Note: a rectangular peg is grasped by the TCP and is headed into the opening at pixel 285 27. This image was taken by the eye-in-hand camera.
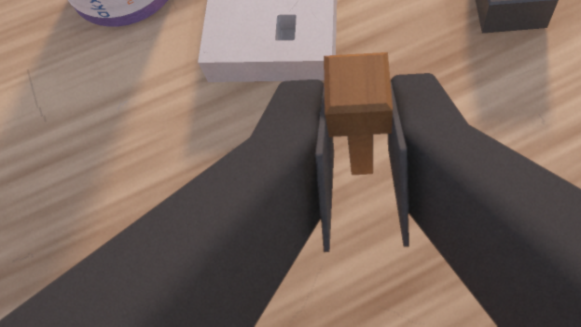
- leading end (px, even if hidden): (361, 158)
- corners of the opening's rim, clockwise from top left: (277, 14), (296, 14), (294, 40), (274, 40)
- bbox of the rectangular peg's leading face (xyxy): [351, 142, 371, 174]
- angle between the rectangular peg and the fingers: 45°
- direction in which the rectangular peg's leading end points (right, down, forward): [0.00, 0.48, 0.88]
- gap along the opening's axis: 11.4 mm
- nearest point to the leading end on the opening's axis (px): (279, 2)
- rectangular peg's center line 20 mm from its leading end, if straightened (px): (357, 119)
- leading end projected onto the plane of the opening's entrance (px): (363, 175)
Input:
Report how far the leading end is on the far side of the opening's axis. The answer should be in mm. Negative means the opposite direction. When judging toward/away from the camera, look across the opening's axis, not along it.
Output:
-46.5
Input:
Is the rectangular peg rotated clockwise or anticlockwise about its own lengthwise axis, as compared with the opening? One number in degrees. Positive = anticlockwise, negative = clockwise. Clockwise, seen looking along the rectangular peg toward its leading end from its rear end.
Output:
+3
